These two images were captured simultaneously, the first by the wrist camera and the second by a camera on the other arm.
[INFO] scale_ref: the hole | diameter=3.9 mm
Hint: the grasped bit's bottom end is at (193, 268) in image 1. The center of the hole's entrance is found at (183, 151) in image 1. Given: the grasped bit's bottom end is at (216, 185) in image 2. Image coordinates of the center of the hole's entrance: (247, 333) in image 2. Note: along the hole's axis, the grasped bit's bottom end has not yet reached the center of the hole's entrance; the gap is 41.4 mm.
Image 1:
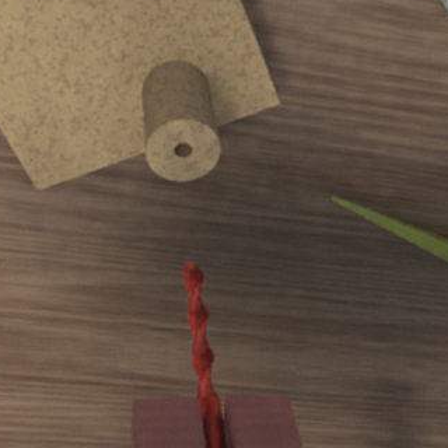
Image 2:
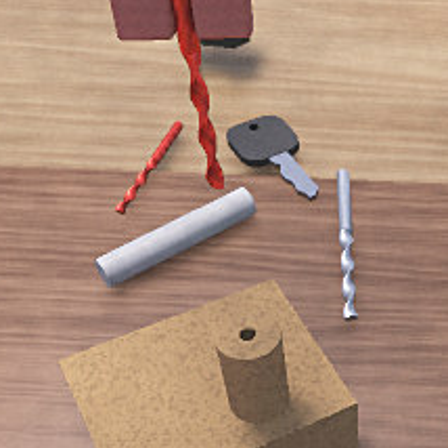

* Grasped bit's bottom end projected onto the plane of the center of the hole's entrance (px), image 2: (242, 323)
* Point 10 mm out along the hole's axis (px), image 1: (186, 178)
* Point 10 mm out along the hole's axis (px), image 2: (242, 305)

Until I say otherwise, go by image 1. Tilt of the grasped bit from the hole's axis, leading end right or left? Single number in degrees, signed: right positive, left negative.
0
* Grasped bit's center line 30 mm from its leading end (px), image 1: (208, 406)

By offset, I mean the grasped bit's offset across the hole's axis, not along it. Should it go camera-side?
No.

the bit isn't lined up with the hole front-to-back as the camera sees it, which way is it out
forward, toward the camera
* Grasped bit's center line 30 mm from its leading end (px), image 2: (189, 45)
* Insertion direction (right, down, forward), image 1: [-0.10, -0.53, 0.84]
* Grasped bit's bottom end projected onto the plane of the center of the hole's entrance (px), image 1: (178, 137)

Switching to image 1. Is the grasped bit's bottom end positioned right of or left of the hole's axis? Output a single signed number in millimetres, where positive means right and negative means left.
-0.7

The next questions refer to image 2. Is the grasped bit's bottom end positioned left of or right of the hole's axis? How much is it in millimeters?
Left, 0.8 mm

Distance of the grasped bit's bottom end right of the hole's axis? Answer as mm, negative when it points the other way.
-0.8
